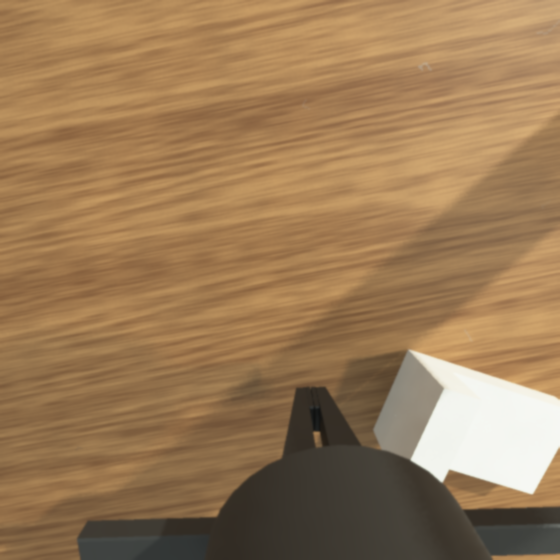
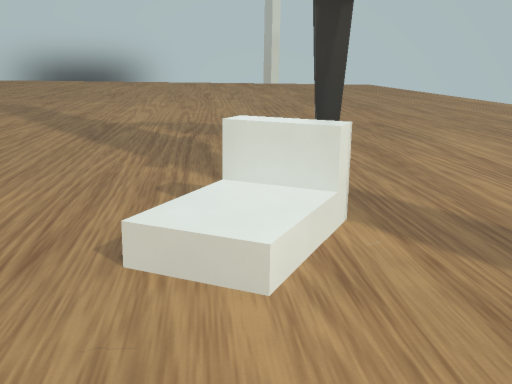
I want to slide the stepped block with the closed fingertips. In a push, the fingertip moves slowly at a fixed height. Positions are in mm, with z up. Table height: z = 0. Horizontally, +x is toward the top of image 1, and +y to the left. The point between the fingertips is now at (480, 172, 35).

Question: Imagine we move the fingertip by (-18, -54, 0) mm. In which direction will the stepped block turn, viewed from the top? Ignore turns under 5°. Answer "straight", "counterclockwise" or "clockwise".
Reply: straight

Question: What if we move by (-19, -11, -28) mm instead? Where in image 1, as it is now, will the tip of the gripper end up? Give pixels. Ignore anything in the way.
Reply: (325, 402)

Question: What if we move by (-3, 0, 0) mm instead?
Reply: (310, 403)

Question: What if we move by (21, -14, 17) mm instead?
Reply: (351, 372)

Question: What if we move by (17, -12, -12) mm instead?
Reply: (334, 350)
